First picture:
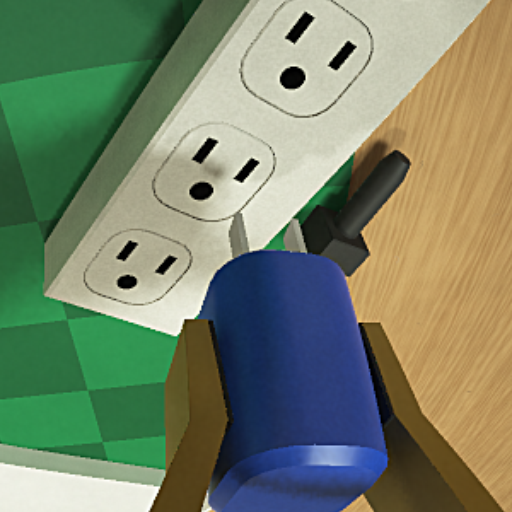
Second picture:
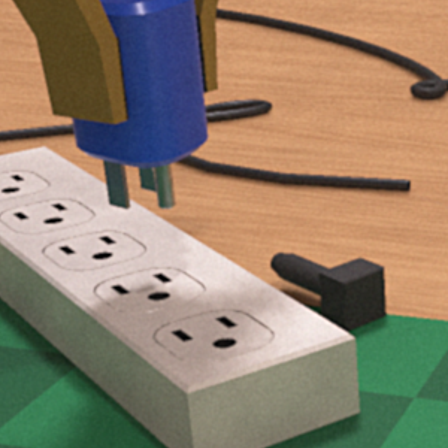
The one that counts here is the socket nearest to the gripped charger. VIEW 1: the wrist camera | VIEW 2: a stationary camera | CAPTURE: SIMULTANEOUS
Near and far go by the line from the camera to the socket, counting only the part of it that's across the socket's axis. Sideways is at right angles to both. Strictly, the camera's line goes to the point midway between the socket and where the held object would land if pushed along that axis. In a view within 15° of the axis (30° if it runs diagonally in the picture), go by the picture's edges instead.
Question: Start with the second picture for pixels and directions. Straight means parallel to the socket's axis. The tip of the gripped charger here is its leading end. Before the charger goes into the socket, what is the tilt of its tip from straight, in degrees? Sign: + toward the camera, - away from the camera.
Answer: -4.0°
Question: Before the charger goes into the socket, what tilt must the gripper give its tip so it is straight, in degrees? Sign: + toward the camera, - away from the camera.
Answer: +4.0°
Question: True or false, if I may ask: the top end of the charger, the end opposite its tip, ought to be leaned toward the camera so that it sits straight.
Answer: False
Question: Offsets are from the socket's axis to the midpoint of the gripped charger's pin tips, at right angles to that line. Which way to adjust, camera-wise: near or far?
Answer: Near.
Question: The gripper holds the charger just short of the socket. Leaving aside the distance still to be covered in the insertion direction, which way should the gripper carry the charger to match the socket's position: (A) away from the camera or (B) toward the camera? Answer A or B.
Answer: B
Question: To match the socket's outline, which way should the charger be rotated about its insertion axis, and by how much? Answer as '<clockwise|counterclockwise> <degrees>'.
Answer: clockwise 23.4
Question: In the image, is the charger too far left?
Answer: No
